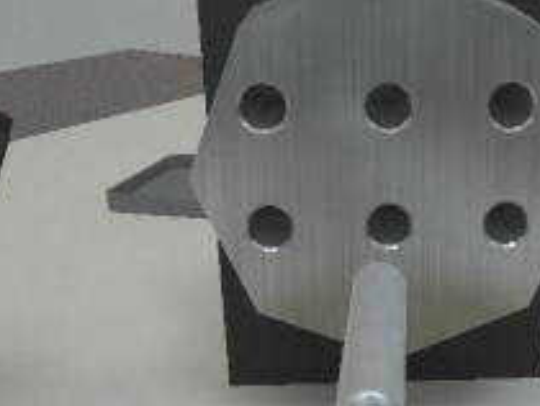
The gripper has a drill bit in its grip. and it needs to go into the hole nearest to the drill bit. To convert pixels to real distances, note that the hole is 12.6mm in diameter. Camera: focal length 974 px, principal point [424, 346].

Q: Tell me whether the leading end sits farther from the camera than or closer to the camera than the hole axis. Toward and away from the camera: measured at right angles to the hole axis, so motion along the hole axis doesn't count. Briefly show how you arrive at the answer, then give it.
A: Leading end at [379, 284], hole at [389, 226]
Gap along the axis ≈ 68.4 mm
Pushed straight in, it lands at [371, 196]
Its miss has a component of 31.6 px closer to the camera
Scale that way ≈ 3.37 px/mm
Offset = 31.6 / 3.37 = 9.4 mm
Answer: Closer
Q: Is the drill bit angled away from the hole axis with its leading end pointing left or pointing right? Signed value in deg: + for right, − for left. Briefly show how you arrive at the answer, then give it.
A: Leading end at [379, 284]
30 mm back along its center line: [374, 347]
If it were straight, that would be at [385, 341]
The difference has a component of 11.3 px left
At about 5.2 px/mm, that's 11.3 / 5.2 = 2.2 mm
Its back end leans asin(2.2 / 30) = 4° that way, so its leading end points right
Answer: 4
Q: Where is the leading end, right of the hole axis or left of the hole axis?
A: Left
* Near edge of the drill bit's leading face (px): [377, 265]
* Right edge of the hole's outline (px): [410, 223]
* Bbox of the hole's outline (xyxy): [367, 205, 410, 246]
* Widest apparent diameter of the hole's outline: 44 px
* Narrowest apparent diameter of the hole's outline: 41 px
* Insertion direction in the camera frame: [-0.08, -0.42, 0.90]
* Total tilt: 5°
